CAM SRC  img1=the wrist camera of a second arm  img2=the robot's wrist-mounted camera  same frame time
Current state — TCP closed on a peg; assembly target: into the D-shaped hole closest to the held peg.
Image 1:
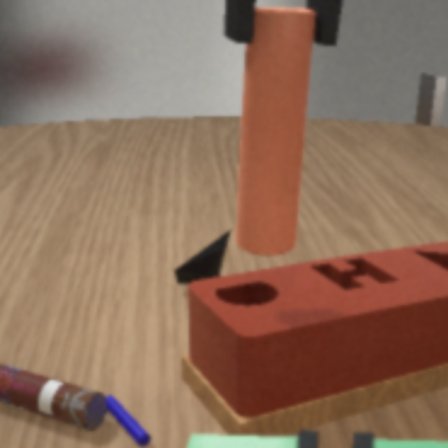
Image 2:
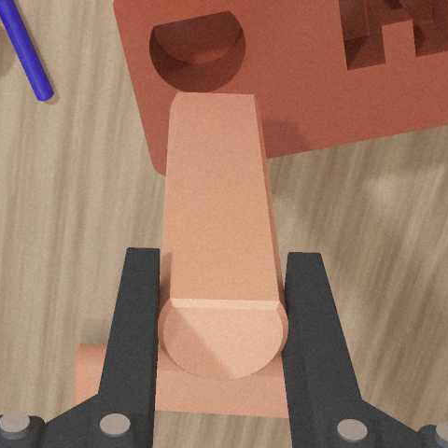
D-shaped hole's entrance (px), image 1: (246, 292)
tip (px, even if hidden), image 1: (265, 244)
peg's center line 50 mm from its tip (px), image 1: (272, 133)
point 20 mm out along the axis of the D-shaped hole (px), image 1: (247, 252)
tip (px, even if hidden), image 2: (214, 115)
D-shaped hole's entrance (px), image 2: (197, 47)
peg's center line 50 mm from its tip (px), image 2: (218, 202)
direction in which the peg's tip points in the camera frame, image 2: [-0.01, -0.54, 0.84]
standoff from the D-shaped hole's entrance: 27.3 mm
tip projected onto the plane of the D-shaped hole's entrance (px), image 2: (212, 83)
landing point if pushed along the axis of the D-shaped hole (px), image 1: (263, 301)
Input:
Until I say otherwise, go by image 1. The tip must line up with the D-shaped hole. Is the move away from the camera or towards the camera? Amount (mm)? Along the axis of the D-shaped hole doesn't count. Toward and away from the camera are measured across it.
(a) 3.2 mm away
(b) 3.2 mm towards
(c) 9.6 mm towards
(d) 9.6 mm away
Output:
d
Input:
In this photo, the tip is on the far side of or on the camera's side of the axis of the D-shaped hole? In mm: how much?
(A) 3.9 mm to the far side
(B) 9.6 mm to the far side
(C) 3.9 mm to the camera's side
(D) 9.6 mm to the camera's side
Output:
D
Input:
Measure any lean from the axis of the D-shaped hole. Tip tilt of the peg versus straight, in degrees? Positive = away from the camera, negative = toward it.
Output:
+3°
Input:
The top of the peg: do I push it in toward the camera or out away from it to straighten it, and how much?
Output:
Out away from the camera, 3 degrees
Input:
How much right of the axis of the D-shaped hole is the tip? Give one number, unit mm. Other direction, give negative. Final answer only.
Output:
7.8
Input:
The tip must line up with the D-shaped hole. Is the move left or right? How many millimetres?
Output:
left, 7.8 mm
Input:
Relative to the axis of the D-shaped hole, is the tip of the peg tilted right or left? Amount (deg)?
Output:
left, 1 degree
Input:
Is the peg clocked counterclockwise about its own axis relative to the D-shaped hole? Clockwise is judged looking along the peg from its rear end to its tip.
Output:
no
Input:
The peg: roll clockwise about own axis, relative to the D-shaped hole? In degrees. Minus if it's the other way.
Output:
14
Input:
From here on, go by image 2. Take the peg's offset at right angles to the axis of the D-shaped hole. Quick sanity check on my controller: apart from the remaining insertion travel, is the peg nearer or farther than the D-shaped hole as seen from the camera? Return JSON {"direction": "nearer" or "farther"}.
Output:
{"direction": "farther"}
